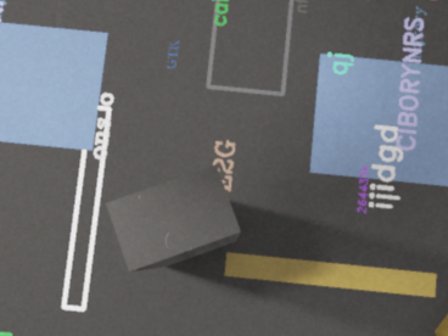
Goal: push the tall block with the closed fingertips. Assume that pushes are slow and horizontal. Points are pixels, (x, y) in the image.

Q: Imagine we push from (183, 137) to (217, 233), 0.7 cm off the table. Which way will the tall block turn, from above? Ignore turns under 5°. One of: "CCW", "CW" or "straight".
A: CW
